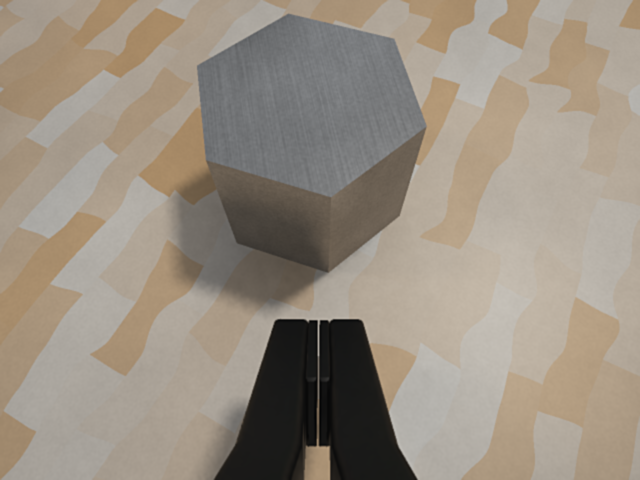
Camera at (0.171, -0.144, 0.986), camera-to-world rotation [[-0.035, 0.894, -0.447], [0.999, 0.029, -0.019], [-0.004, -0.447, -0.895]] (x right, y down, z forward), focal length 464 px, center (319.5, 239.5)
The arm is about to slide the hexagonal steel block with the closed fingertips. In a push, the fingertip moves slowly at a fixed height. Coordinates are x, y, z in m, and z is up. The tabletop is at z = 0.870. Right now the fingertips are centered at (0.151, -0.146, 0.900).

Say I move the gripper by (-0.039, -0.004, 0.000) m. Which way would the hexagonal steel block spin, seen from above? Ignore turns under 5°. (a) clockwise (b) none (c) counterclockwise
b
